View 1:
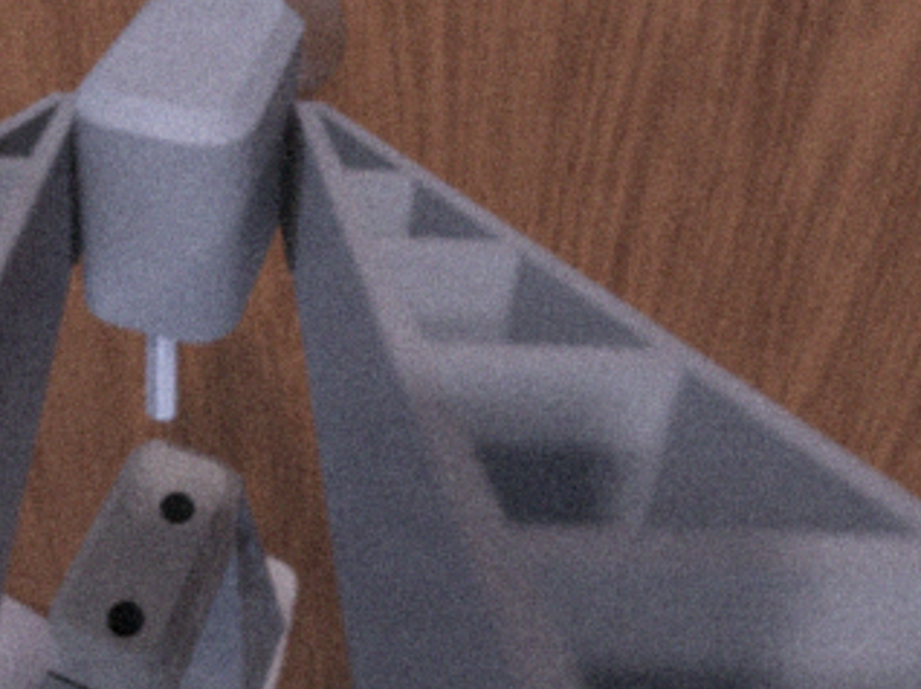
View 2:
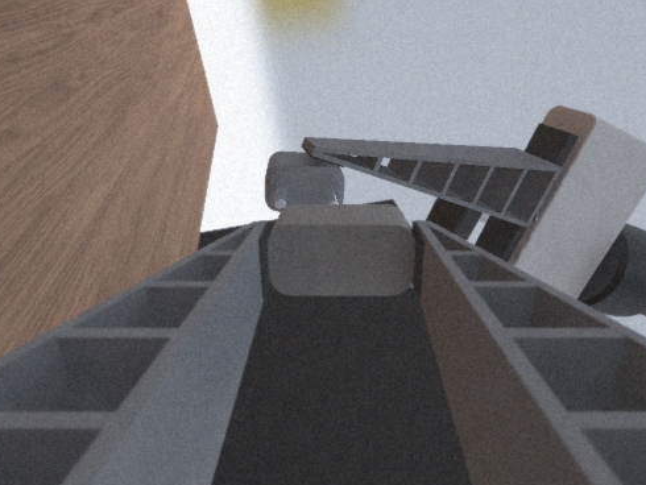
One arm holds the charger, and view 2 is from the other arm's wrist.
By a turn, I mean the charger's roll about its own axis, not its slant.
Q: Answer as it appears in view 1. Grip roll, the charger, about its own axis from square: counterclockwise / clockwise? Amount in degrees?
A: 17.4 degrees clockwise
